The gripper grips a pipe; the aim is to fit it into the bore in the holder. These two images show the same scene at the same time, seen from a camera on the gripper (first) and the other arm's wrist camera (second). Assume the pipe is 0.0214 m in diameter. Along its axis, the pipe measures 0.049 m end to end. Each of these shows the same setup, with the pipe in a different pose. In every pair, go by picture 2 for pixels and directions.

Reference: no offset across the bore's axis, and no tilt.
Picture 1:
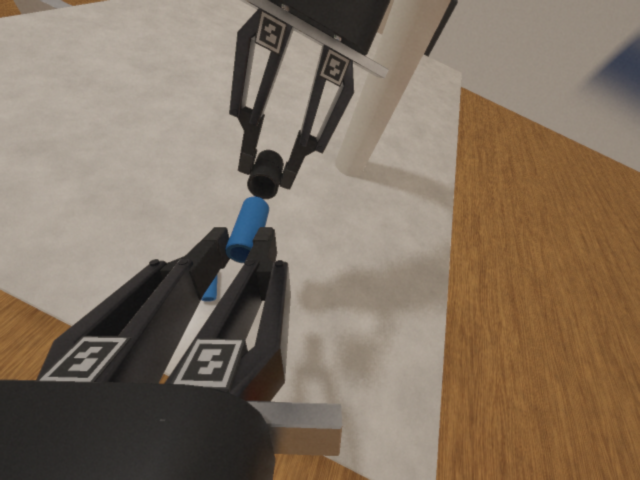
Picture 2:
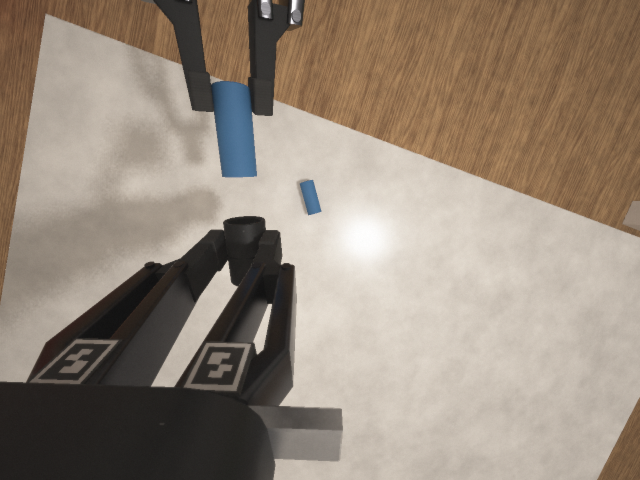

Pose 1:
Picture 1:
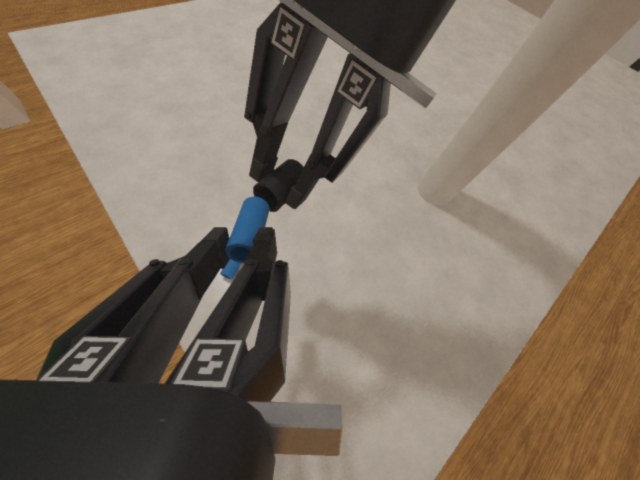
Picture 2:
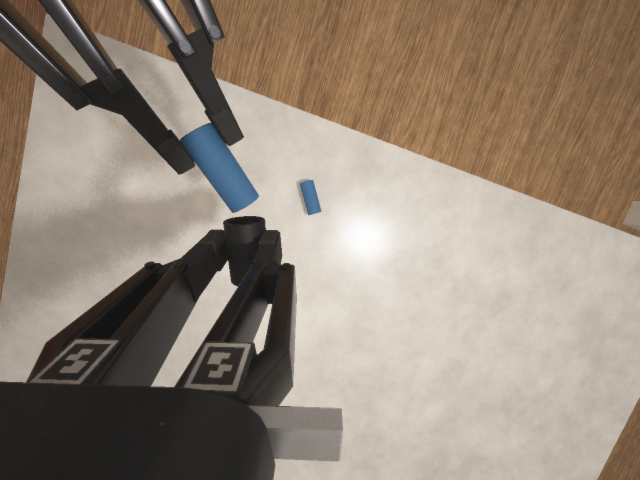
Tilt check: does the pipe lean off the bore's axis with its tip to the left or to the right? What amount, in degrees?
Right, 29°

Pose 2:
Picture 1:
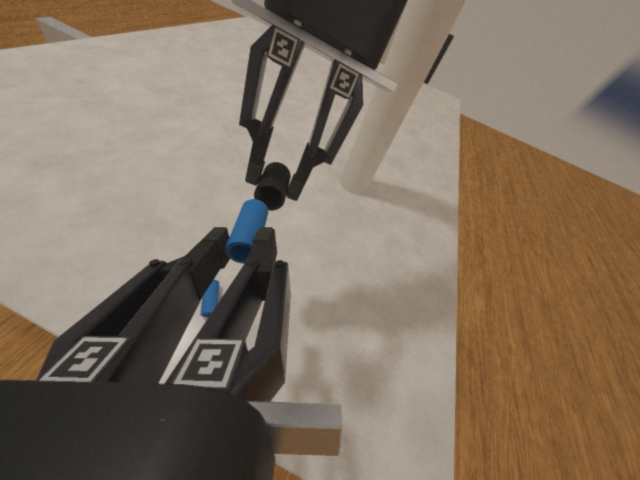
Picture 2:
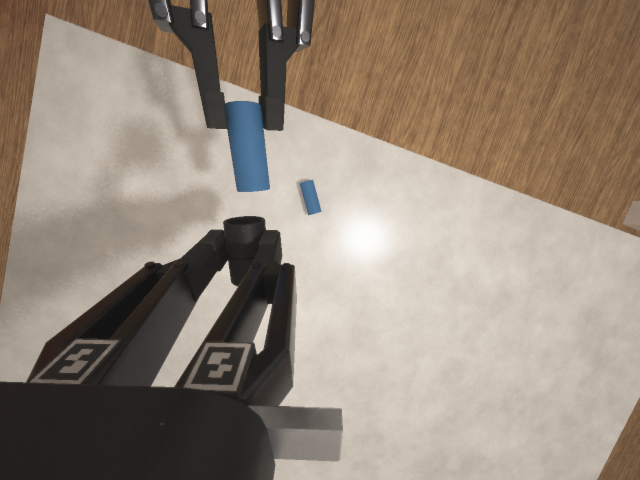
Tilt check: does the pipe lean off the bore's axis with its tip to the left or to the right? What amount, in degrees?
Right, 3°

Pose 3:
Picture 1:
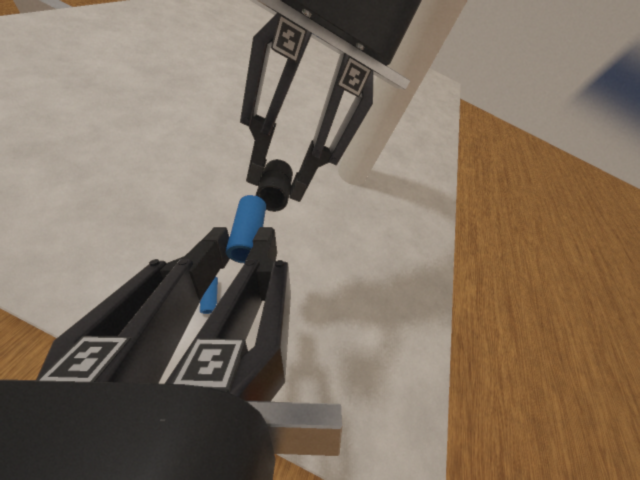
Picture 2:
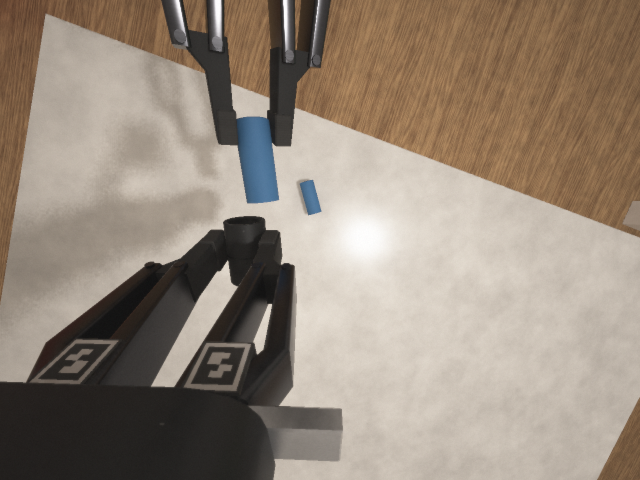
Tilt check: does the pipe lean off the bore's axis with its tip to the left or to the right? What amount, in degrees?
Right, 4°
